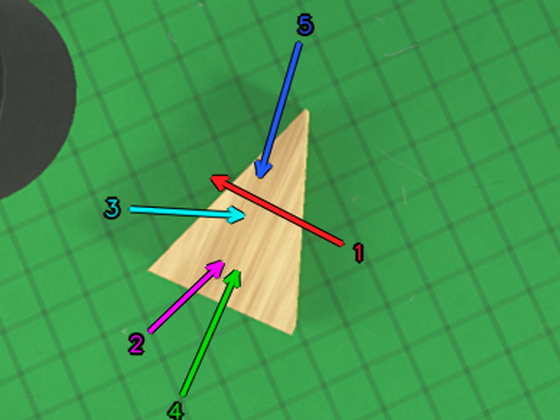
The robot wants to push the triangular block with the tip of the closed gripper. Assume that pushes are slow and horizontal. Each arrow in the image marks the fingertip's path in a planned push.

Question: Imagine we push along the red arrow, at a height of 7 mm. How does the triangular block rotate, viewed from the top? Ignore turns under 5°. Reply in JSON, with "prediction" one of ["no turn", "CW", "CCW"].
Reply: {"prediction": "CCW"}
